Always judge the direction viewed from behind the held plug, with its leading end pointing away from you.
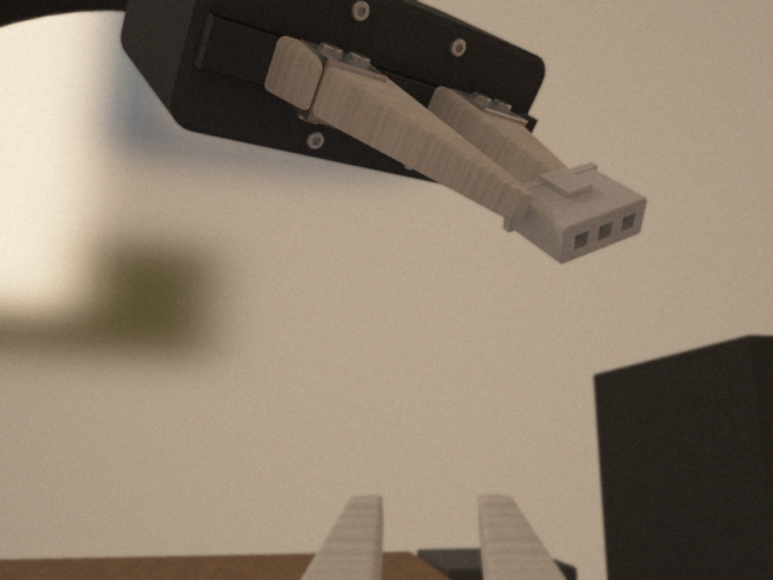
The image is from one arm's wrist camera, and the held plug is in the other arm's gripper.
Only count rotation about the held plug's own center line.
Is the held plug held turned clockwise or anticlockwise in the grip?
Clockwise
